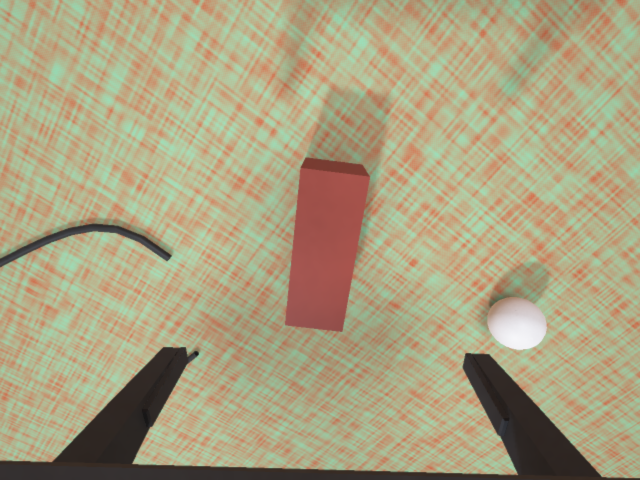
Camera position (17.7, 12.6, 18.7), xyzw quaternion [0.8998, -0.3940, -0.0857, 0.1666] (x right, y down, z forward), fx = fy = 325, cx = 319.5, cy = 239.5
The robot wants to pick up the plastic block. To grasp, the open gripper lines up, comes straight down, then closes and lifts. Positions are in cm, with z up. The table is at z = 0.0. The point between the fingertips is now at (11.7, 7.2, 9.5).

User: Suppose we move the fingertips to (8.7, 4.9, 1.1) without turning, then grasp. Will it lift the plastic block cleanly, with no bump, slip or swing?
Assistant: No
